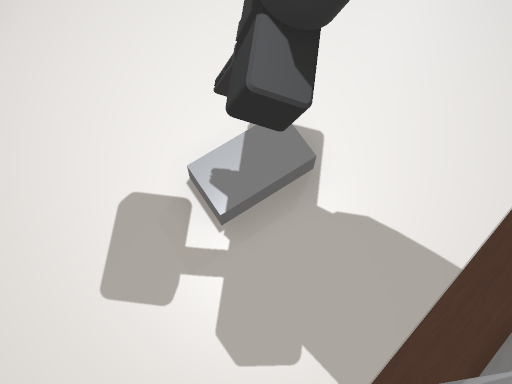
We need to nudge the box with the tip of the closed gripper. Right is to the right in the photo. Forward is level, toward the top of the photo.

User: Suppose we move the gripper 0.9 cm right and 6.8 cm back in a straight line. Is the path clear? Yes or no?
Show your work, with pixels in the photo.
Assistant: Path of the gripper's tip: (224, 88) to (233, 163)
Height above the table: 17.0 cm to 17.0 cm
Nothing is in the way.
Answer: Yes
